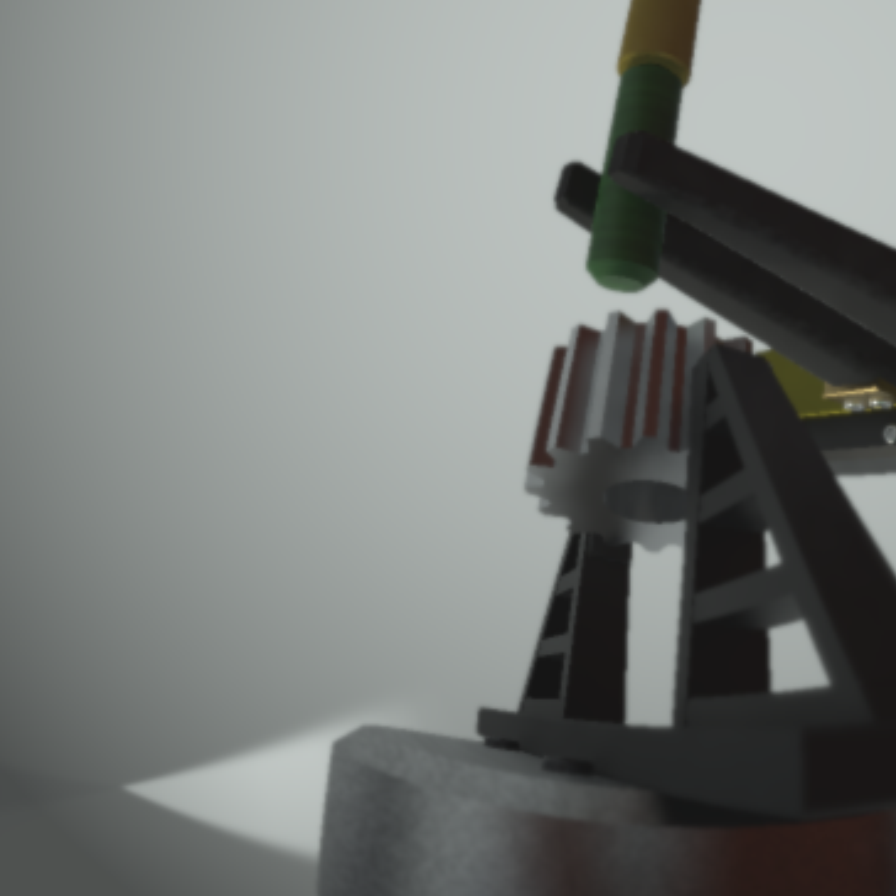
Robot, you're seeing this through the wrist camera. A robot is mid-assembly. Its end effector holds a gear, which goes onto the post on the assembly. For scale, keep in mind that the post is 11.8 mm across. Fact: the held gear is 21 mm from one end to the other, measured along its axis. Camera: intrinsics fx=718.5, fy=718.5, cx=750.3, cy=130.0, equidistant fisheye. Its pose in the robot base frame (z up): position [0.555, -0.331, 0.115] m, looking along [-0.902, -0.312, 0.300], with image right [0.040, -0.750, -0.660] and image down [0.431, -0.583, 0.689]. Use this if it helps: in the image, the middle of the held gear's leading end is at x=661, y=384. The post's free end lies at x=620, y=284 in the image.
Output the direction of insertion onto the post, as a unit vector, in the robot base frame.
[-0.84, 0.28, -0.47]
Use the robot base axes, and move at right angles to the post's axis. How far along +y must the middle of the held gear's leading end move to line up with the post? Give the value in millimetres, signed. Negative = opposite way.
+8.5
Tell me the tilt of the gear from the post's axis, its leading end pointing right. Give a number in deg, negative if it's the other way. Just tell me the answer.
0
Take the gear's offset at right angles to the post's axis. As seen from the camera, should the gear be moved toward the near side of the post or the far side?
near
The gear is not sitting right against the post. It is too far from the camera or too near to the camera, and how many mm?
Too far from the camera, by 3.1 mm.
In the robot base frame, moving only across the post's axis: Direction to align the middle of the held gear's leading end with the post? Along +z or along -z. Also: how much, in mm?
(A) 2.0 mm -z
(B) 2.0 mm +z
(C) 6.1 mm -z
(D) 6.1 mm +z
B
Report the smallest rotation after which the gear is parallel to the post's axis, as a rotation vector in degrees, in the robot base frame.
[0, -22, -13]
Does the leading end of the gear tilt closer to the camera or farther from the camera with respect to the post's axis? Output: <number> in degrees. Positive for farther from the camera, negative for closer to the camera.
+26
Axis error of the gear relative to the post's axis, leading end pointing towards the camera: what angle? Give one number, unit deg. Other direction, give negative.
-26
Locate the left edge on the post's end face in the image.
x=595, y=281
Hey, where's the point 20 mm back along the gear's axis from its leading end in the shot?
x=651, y=495
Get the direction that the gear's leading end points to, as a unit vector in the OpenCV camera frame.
[-0.01, -0.54, 0.84]
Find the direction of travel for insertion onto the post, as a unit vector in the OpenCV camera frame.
[0.06, -0.85, 0.53]
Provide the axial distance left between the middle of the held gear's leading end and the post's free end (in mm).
14.6 mm
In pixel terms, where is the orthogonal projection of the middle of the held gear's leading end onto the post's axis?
x=607, y=373
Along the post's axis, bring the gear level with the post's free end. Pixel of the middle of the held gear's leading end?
x=670, y=297
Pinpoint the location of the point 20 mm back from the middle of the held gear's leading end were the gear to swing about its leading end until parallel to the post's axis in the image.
x=648, y=510
